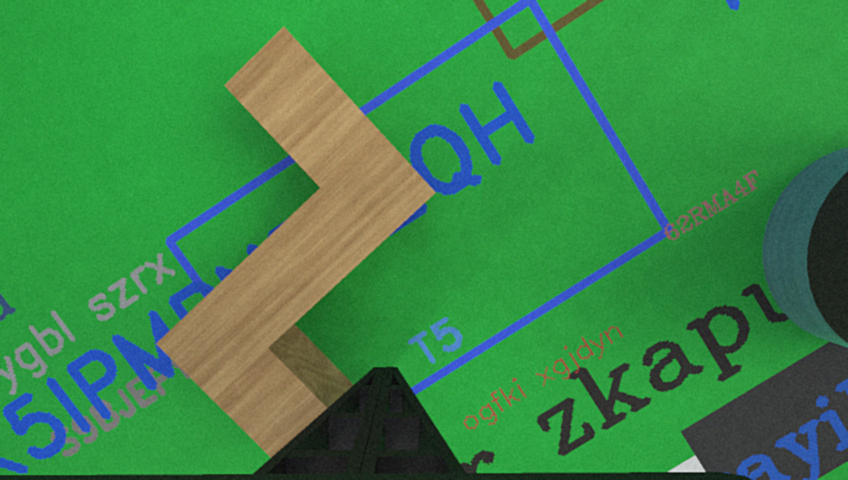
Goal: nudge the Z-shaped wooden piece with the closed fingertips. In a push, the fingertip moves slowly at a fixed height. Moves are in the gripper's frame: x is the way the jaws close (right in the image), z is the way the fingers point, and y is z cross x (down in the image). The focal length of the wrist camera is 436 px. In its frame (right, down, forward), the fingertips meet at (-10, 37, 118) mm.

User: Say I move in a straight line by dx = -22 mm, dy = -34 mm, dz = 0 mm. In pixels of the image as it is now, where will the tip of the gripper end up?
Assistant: (302, 252)

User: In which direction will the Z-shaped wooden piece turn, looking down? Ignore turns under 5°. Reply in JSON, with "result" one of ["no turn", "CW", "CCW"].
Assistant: {"result": "no turn"}
